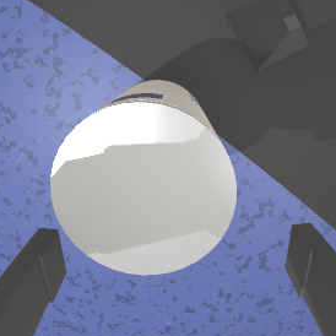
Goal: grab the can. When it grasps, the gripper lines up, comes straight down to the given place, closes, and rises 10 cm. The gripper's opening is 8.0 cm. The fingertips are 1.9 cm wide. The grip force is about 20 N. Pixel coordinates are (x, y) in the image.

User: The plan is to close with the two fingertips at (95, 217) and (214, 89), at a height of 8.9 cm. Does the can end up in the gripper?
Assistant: Yes.
